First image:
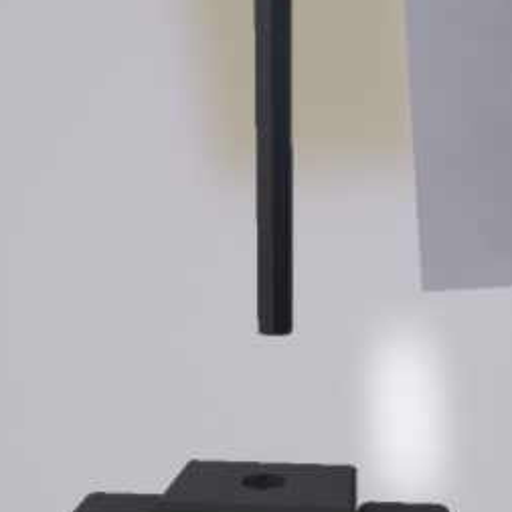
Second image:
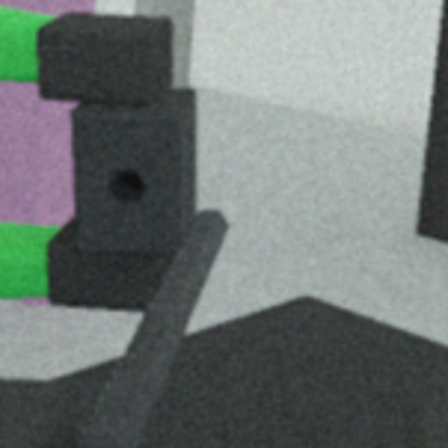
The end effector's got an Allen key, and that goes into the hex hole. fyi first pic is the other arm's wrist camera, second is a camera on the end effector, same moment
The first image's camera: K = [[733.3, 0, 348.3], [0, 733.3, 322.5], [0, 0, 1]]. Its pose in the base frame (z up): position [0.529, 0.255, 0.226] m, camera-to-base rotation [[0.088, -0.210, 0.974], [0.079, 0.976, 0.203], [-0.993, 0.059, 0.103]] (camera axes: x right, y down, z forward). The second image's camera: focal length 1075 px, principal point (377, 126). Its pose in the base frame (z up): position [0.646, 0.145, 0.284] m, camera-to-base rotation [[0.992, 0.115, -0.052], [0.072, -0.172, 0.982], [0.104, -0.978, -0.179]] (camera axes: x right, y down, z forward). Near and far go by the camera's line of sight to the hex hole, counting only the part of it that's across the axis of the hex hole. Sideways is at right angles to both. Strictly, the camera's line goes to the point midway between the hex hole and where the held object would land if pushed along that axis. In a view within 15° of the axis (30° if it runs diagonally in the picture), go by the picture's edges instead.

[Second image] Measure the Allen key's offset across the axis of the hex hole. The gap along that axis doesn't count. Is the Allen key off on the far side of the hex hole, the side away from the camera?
No

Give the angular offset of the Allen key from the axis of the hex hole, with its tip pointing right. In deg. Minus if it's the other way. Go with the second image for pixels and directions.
1

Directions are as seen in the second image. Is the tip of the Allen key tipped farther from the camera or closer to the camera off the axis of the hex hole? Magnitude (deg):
0°

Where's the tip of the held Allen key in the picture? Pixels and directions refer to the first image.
(275, 333)

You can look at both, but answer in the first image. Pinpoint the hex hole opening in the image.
(263, 481)

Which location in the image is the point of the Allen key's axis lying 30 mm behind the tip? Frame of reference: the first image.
(274, 92)

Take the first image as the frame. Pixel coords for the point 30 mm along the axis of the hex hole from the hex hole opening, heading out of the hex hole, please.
(266, 211)

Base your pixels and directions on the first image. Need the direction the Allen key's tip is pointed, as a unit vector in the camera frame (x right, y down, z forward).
[-0.01, 0.99, 0.15]

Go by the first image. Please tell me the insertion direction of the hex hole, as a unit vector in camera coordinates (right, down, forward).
[-0.02, 0.99, 0.13]

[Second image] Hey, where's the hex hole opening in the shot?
(126, 186)

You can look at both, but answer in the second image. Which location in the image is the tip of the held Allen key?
(210, 224)

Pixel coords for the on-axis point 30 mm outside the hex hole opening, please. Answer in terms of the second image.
(67, 273)

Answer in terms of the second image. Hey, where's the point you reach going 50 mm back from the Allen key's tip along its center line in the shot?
(110, 435)

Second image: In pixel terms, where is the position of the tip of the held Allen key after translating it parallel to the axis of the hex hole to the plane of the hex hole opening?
(226, 186)

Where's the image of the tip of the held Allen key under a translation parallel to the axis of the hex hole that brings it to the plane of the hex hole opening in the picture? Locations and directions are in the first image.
(274, 444)

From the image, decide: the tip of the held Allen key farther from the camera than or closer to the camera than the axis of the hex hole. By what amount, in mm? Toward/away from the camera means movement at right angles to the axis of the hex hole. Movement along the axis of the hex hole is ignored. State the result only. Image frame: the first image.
Farther, 14 mm

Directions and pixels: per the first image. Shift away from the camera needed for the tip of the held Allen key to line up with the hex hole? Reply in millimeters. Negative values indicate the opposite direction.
-14
